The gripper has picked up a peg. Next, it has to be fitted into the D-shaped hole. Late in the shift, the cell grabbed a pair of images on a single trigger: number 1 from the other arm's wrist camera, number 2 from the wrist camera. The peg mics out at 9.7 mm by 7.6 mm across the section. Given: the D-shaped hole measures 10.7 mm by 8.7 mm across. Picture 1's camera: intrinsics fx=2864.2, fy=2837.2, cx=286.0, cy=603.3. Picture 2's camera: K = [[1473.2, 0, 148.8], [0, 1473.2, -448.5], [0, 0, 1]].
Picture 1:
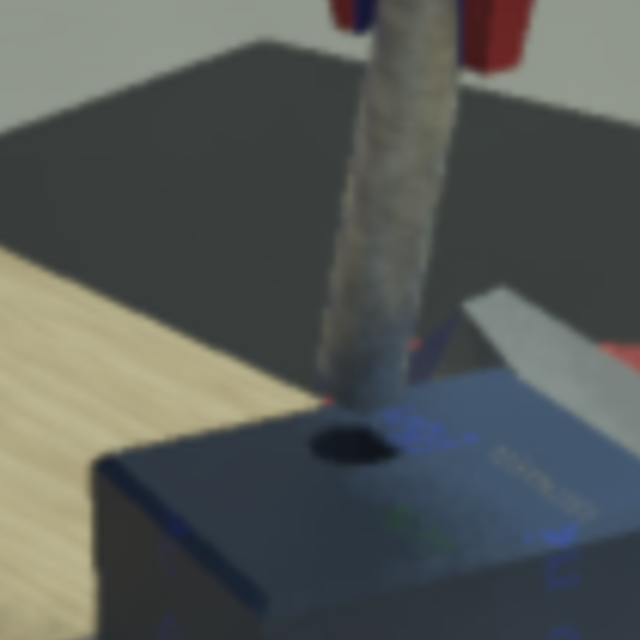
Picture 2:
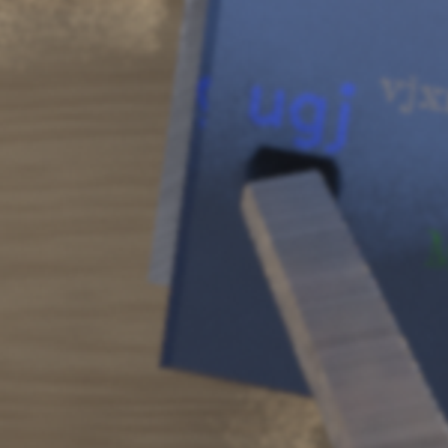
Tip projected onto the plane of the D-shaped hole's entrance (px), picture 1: (358, 438)
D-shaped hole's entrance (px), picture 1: (356, 443)
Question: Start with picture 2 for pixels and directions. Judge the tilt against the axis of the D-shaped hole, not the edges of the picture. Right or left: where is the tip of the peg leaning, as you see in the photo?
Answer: left
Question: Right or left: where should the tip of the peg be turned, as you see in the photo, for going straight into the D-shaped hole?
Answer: right
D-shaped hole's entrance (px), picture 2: (293, 180)
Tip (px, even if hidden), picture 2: (283, 197)
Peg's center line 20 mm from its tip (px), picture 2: (330, 304)
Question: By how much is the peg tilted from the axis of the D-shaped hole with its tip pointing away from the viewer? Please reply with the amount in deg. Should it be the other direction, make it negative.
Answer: -1
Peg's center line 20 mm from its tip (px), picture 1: (384, 240)
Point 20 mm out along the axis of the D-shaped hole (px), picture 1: (357, 275)
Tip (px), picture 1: (359, 388)
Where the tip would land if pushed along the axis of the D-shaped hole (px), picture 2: (285, 171)
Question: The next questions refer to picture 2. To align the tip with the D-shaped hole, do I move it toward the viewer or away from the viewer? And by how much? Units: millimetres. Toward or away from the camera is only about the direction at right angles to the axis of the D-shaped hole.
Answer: 1 mm away
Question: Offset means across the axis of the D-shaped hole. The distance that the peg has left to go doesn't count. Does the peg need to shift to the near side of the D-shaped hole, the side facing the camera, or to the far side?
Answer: far
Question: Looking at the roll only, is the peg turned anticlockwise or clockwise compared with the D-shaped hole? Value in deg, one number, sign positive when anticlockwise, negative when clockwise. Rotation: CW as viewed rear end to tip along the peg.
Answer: 13
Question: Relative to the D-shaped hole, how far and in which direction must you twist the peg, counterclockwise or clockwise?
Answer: Twist it 13° clockwise.
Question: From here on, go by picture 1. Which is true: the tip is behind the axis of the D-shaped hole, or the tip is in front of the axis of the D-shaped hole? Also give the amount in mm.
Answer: 1 mm behind
